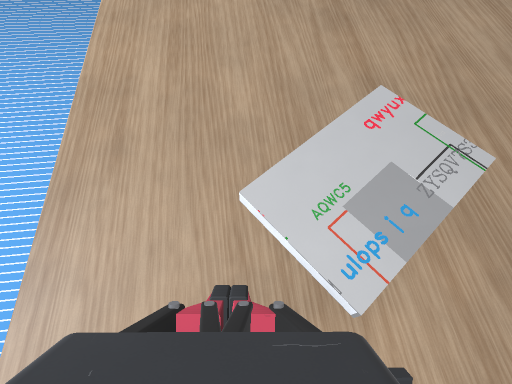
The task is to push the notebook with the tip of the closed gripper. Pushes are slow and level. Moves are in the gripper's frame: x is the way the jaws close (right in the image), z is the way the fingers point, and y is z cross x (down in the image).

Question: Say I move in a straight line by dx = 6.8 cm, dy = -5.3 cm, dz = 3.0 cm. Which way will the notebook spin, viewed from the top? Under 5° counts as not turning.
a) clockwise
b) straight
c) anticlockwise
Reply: b

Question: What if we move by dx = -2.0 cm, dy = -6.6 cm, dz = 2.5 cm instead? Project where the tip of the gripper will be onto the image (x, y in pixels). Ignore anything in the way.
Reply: (202, 180)

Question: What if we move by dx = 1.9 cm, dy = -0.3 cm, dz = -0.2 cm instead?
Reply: (266, 300)
